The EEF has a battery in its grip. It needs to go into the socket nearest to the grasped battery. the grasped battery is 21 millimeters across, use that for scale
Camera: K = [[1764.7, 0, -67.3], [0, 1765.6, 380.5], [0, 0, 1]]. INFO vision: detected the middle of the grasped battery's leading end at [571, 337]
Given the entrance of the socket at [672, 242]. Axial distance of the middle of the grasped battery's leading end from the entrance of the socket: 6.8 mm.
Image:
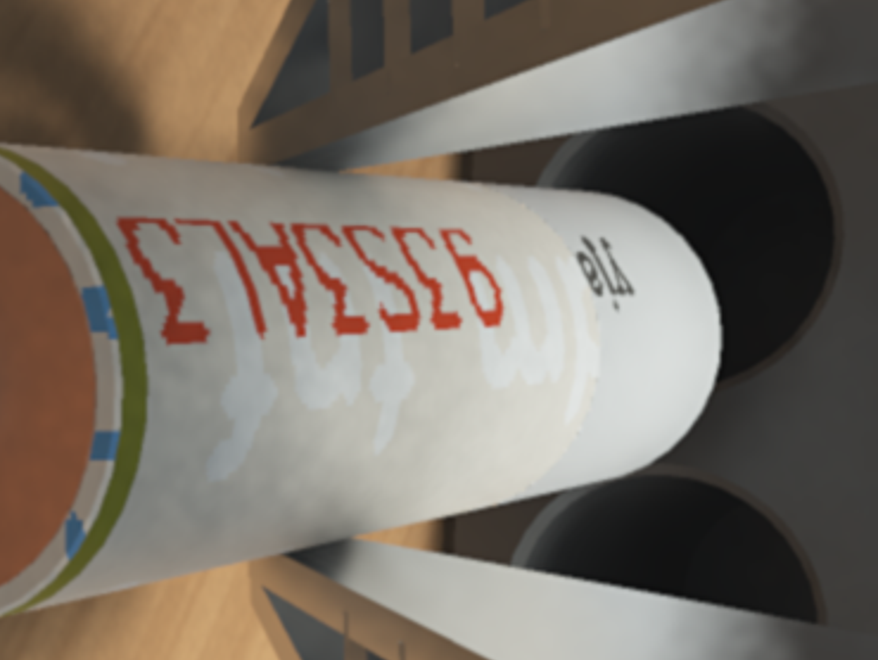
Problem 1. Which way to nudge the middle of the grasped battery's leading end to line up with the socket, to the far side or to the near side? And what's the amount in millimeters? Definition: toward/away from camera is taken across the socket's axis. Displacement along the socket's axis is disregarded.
Near side, 1.9 mm
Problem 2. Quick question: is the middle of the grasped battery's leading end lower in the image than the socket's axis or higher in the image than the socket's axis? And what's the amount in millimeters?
Lower, 8.8 mm
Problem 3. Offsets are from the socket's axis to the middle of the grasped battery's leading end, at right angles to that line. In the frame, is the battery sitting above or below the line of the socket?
Below
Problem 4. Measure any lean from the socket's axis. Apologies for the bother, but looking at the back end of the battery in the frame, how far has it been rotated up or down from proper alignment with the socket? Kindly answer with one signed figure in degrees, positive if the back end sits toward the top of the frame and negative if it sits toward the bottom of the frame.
-7°
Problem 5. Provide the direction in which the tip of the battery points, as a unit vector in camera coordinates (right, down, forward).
[0.67, -0.05, 0.74]
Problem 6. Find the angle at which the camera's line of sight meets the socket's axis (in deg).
20 deg
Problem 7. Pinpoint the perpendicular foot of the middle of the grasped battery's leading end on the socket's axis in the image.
[640, 229]
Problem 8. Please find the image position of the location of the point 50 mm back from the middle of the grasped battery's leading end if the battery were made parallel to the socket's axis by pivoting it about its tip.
[203, 247]
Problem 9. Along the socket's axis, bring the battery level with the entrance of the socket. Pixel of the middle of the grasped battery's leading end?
[605, 345]
